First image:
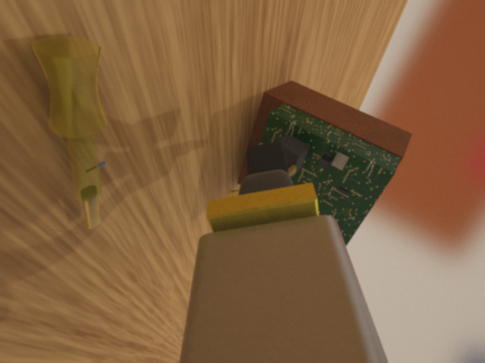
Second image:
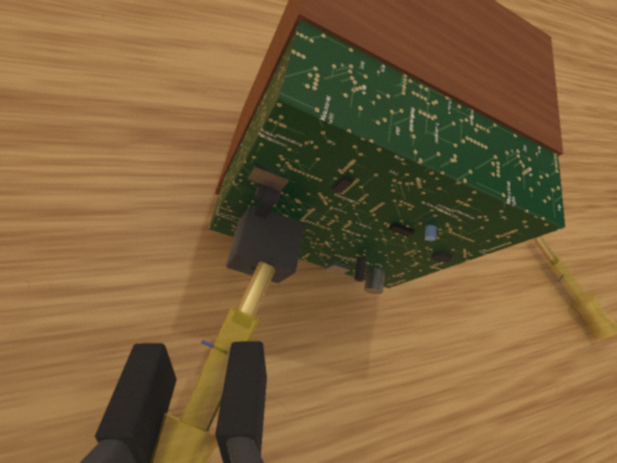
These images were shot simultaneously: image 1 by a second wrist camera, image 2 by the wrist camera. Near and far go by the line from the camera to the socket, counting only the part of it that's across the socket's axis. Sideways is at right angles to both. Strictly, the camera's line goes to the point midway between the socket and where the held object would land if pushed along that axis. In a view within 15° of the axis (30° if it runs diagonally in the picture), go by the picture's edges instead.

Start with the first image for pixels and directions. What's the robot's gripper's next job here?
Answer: Tilt the held component's back end 4 deg down in the image and 10 deg farther from the camera, pivoting on its leading end. Move the held component 8 mm up in the image and 3 mm farther from the camera. Then guide it straight in.
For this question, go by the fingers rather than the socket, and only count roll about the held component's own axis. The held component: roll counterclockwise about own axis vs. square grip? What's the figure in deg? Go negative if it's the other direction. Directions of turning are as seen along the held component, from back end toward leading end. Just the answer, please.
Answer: -25
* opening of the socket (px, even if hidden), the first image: (281, 162)
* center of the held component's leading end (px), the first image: (293, 169)
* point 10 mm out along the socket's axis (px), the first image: (274, 168)
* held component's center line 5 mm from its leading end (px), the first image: (290, 171)
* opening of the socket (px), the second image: (259, 270)
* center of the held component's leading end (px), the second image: (267, 265)
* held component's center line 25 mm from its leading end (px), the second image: (230, 344)
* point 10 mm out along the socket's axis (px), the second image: (251, 300)
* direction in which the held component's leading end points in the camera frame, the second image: [0.35, -0.82, 0.46]
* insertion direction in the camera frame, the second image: [0.18, -0.89, 0.41]
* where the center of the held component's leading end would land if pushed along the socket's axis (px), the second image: (267, 263)
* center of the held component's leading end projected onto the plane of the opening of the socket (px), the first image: (294, 169)
